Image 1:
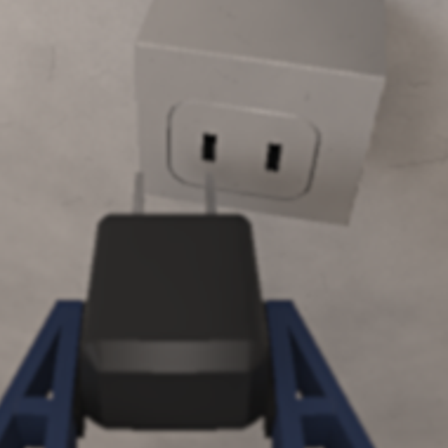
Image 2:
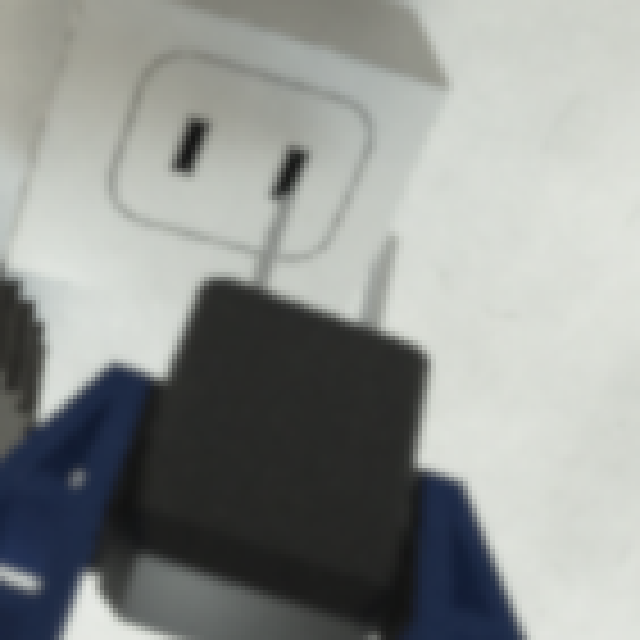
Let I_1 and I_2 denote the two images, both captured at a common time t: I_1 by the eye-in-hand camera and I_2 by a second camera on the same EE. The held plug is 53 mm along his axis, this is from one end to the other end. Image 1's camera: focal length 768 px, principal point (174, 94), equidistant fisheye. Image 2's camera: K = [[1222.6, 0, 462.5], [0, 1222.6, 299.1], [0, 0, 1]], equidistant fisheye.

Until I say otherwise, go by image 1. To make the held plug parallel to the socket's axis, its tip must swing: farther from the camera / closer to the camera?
closer

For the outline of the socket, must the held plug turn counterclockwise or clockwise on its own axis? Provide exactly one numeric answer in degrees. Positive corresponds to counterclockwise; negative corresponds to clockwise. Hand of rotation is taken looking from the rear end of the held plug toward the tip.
-2

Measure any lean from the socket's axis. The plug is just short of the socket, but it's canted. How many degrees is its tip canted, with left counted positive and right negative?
+9°

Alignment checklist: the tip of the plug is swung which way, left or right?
left
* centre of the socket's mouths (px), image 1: (241, 152)
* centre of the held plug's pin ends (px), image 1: (174, 185)
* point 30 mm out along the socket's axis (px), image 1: (215, 275)
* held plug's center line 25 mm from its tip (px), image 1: (174, 270)
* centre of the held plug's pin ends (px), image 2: (333, 232)
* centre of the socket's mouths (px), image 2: (240, 161)
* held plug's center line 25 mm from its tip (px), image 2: (291, 390)
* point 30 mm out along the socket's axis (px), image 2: (253, 295)
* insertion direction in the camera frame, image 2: [-0.20, -0.54, 0.82]
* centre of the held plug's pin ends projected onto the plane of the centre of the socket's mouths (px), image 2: (323, 186)
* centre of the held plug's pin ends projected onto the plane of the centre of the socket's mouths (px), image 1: (186, 143)

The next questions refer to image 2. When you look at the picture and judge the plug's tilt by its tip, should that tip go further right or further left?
The tip should go further left.
